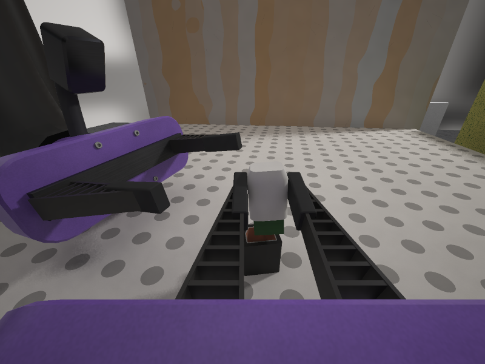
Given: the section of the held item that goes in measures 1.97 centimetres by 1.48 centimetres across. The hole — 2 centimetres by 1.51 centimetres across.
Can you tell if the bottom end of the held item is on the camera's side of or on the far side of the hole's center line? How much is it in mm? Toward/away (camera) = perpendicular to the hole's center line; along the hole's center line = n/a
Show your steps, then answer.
Tip at (268, 228), hole at (259, 233)
Gap along the axis ≈ 6.7 mm
Pushed straight in, it lands at (267, 235)
Its miss has a component of 1.1 px towards the camera
Scale that way ≈ 0.95 px/mm
Offset = 1.1 / 0.95 = 1.2 mm
Answer: camera's side, 1.2 mm
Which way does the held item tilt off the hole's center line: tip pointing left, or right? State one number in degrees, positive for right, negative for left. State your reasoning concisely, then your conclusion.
Tip at (268, 228)
30 mm back along its center line: (267, 190)
If it were straight, that would be at (269, 190)
The difference has a component of 2.9 px left
At about 1.58 px/mm, that's 2.9 / 1.58 = 1.8 mm
Its back end leans asin(1.8 / 30) = 3° that way, so its tip points right
Answer: 3
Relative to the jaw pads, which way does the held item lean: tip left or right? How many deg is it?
right, 4°
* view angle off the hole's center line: 49°
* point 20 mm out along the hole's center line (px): (260, 211)
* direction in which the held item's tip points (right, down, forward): [0.07, 0.91, 0.42]
